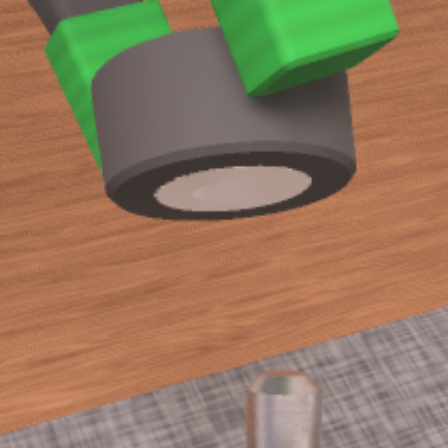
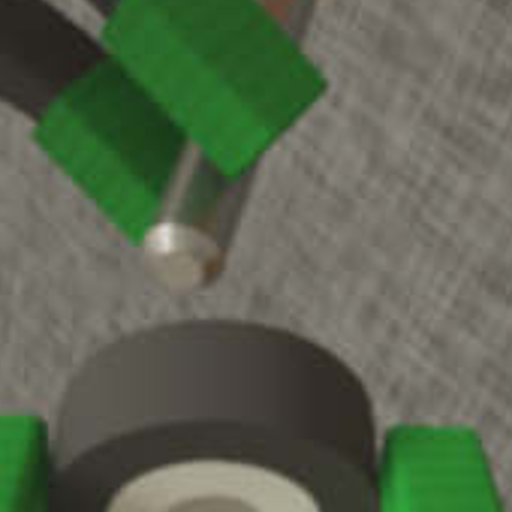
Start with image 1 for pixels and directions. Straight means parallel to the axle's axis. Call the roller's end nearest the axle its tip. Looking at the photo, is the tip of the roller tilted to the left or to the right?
To the right.

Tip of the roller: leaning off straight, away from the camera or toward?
Toward

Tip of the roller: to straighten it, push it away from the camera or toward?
Away

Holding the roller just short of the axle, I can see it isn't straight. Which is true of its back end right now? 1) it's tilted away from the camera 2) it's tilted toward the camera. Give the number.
1

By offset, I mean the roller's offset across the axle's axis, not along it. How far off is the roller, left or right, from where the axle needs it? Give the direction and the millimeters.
6.7 mm left

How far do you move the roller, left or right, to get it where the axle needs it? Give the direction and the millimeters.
6.7 mm right

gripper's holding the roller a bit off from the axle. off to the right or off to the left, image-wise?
to the left

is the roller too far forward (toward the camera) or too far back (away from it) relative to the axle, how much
too far back, 7.5 mm
